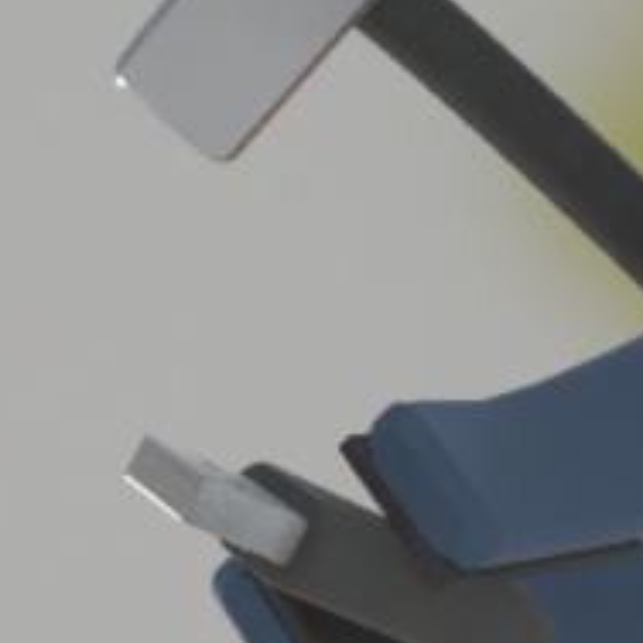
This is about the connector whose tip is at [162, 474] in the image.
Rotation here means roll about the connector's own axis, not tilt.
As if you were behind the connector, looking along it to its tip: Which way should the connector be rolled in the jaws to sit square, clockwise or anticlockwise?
anticlockwise
